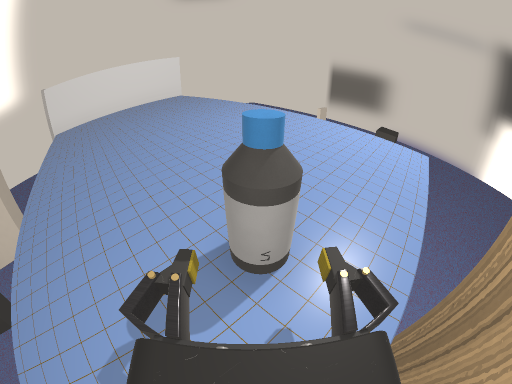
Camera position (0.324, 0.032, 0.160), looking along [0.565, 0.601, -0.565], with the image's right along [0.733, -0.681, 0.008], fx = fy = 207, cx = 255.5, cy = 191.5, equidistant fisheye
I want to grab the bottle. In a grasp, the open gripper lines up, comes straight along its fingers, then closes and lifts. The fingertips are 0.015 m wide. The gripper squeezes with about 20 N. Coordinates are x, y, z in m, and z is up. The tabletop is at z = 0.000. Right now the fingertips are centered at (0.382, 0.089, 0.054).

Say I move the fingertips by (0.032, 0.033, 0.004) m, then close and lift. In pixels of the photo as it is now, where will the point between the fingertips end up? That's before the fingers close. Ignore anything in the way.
(259, 207)

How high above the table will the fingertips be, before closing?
0.058 m

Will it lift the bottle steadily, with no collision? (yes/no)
yes

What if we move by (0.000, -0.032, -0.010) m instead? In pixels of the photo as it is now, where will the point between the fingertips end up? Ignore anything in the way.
(294, 296)

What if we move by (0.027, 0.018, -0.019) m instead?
(267, 241)

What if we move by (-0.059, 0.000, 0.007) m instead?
(175, 306)

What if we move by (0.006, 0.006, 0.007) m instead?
(258, 240)
